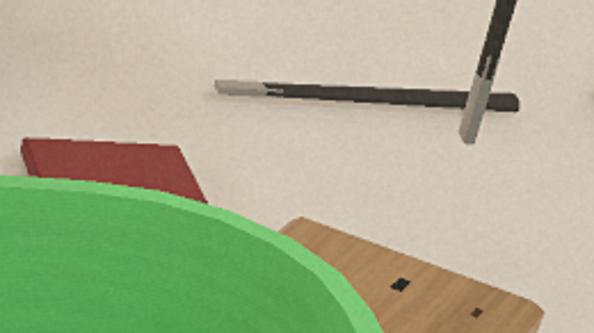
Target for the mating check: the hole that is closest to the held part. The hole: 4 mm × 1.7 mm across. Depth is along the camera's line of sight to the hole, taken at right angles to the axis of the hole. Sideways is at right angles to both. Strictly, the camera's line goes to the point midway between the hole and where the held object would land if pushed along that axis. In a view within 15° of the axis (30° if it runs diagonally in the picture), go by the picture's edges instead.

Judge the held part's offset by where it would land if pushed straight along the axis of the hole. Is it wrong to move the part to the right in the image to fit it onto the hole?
Yes
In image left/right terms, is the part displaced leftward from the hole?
No
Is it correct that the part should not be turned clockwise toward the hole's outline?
No
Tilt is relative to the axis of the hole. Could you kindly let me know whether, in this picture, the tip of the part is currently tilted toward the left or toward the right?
The tip is tilted toward the right.
